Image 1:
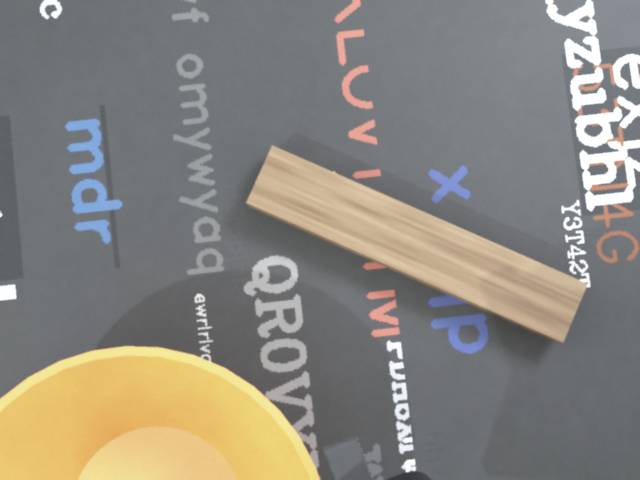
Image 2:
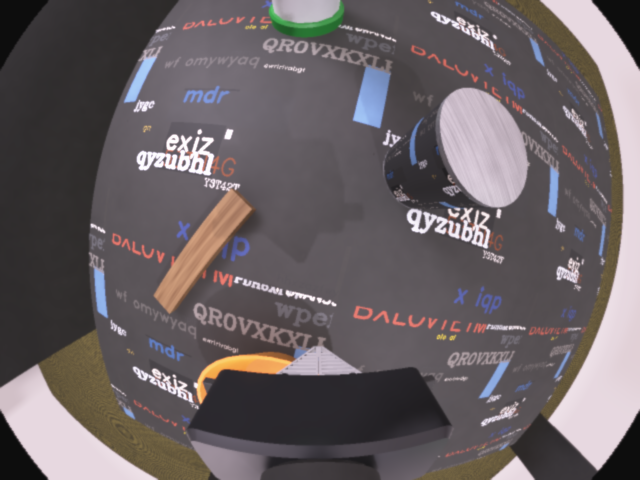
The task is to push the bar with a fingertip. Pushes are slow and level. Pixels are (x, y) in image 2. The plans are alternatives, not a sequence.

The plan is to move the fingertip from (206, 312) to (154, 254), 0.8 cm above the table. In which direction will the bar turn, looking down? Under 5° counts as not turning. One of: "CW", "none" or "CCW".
CW

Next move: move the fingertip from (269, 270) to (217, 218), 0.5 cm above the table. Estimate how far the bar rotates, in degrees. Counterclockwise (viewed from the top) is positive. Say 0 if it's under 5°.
21

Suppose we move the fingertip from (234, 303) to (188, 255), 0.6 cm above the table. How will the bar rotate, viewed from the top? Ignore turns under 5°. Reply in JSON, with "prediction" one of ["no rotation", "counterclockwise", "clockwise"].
{"prediction": "clockwise"}
